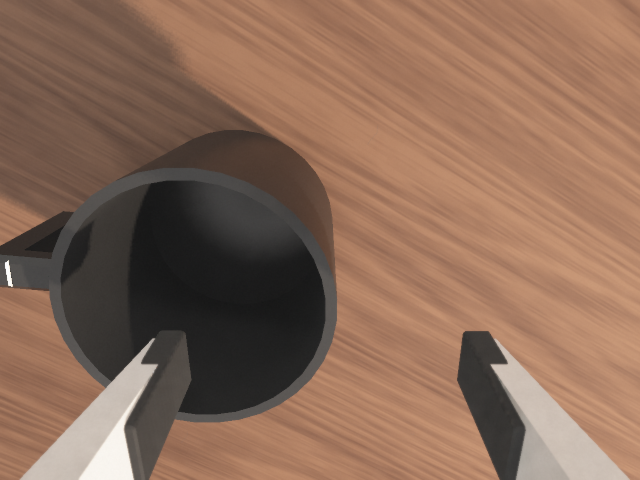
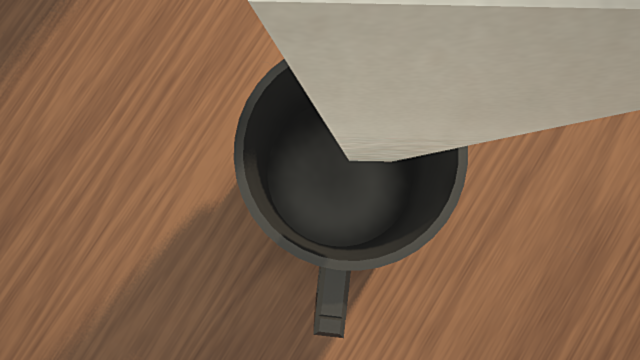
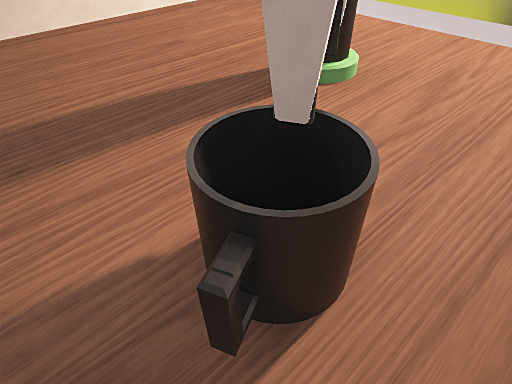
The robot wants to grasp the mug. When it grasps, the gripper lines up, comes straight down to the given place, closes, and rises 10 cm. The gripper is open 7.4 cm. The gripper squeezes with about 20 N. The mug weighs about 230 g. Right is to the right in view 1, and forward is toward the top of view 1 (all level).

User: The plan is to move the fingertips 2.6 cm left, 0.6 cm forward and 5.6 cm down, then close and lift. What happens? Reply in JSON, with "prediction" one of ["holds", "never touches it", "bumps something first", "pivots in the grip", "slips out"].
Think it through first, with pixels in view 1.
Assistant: Open fingertips: [161, 257] and [352, 257]
Their height above the table: 4.2 cm
Way in: clear.
The fingers overlap it by 3.9 cm from their tips.
Width at the pads: 0.3 cm
Once gripped, the pads press on it head-on.
Weight: about 230 g
Center of mass: [211, 249], 4.7 cm horizontally from the middle of where it's gripped
The pads can hold that.
Answer: {"prediction": "holds"}

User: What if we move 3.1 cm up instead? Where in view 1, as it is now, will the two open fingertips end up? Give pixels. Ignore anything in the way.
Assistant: [147, 444] and [501, 445]

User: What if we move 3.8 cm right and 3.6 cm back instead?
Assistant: [327, 458] and [573, 458]

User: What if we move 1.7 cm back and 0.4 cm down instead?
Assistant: [199, 396] and [450, 397]

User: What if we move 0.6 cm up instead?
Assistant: [183, 368] and [465, 369]

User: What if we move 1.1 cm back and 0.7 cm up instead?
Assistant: [185, 407] and [462, 408]

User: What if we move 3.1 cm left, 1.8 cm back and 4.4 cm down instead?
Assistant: [144, 326] and [339, 326]

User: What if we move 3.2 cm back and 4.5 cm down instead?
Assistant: [229, 356] and [418, 356]
